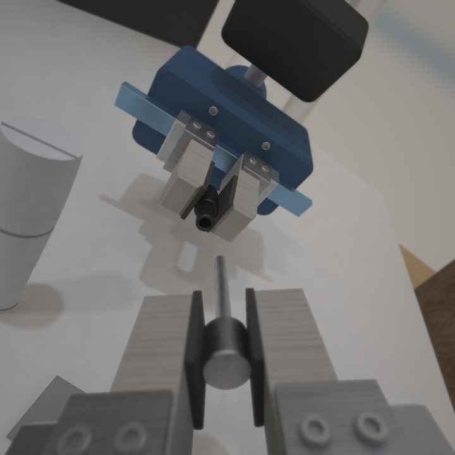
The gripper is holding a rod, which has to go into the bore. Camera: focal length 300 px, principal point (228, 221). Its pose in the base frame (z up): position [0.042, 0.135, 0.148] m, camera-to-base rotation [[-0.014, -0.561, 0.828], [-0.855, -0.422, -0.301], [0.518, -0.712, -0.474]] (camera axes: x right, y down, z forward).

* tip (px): (219, 260)
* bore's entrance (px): (205, 223)
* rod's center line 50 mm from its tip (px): (226, 365)
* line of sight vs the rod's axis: 28°
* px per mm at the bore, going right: 2.4
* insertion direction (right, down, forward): [-0.04, -0.46, 0.89]
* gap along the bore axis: 15 mm
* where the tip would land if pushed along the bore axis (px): (219, 241)
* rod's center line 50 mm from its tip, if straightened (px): (221, 383)

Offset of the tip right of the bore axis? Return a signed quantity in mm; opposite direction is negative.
6

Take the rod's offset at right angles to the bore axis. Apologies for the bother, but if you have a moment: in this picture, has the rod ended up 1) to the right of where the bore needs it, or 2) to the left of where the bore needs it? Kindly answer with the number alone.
1

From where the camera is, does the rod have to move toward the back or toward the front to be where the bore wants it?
front

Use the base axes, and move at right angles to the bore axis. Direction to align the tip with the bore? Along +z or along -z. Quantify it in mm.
+z, 4 mm

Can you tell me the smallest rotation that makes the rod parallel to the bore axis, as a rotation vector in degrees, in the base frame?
[0, -6, 2]

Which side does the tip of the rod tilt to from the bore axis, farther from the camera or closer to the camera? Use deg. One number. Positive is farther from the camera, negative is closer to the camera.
7

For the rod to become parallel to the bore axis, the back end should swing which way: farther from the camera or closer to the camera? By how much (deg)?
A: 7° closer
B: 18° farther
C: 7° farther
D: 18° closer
C

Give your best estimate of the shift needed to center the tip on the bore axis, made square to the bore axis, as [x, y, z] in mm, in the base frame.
[0.9, 9.4, 4.2]
